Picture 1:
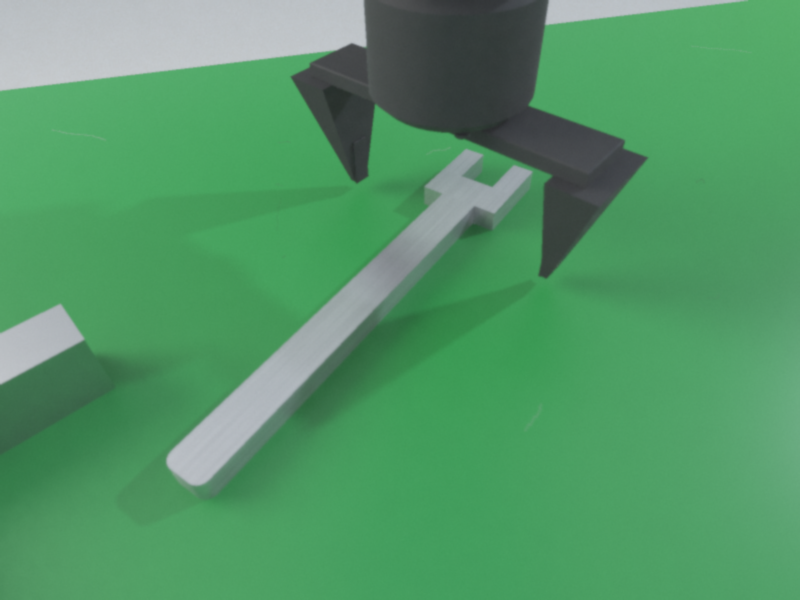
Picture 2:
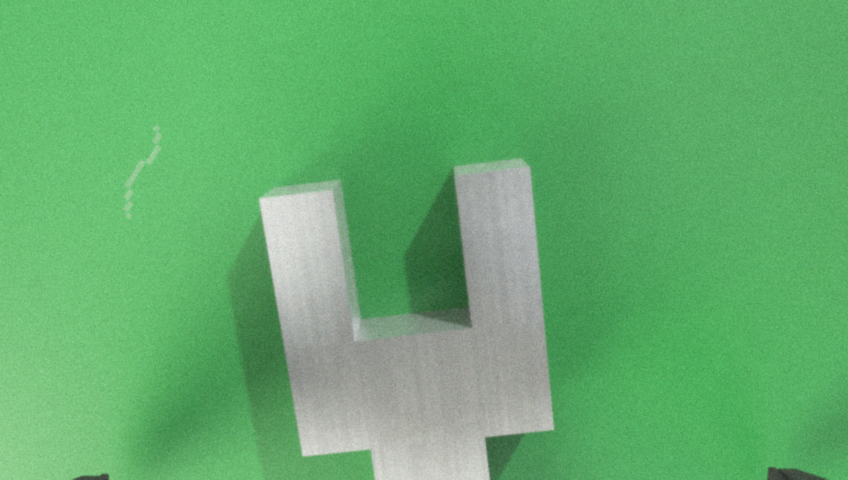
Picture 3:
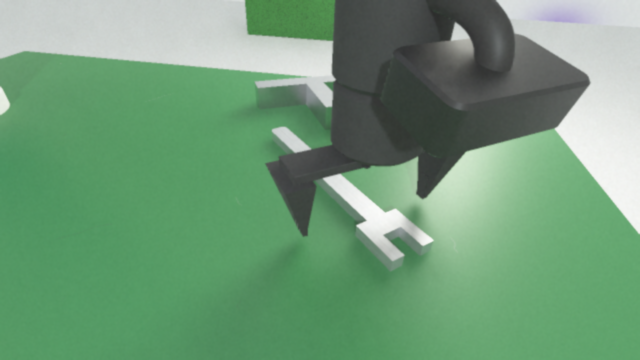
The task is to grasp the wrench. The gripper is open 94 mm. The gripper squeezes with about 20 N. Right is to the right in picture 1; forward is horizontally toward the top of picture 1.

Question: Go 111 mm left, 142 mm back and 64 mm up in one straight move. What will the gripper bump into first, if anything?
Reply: Nothing
